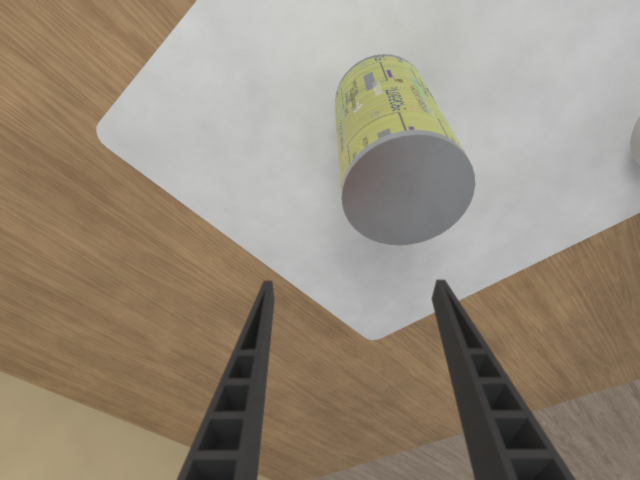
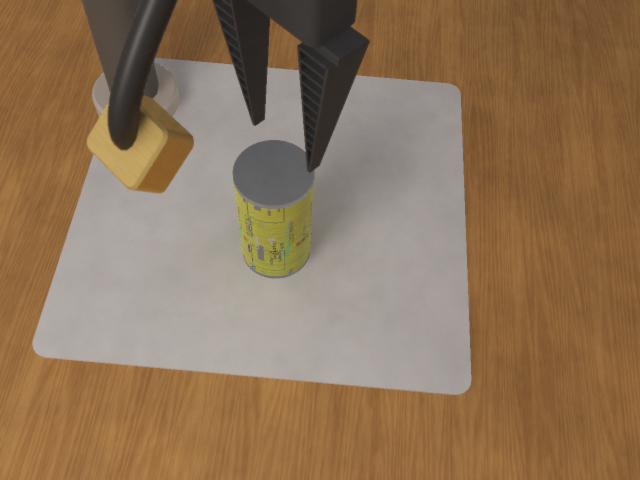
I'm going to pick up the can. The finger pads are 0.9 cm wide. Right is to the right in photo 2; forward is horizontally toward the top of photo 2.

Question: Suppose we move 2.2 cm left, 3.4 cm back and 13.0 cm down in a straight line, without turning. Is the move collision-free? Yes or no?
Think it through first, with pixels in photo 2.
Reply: Path of the gripper's tip: (285, 144) to (258, 277)
Height above the table: 20.0 cm to 7.0 cm
Nothing is in the way.
Answer: Yes
